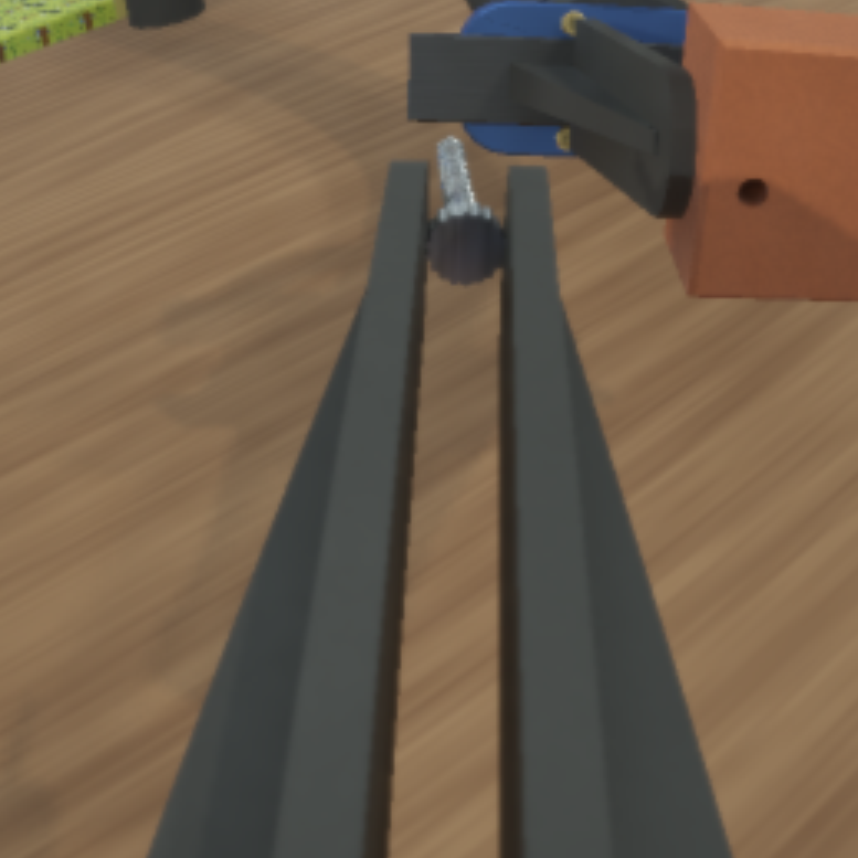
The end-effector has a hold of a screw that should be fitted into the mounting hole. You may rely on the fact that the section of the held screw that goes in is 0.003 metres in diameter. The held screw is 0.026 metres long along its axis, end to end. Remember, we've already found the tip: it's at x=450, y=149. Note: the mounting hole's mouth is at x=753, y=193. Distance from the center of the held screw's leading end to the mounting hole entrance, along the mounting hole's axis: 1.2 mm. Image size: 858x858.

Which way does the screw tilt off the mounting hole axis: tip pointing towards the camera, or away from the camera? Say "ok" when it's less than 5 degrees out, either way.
ok
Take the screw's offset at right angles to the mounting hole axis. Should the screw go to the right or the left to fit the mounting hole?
It should go to the right.
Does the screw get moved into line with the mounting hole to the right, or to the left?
right
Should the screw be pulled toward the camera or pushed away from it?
pushed
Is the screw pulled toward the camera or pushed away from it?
pulled
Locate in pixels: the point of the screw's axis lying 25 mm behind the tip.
x=465, y=244
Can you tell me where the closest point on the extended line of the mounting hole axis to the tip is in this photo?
x=755, y=197
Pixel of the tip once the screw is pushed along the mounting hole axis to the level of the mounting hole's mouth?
x=450, y=146
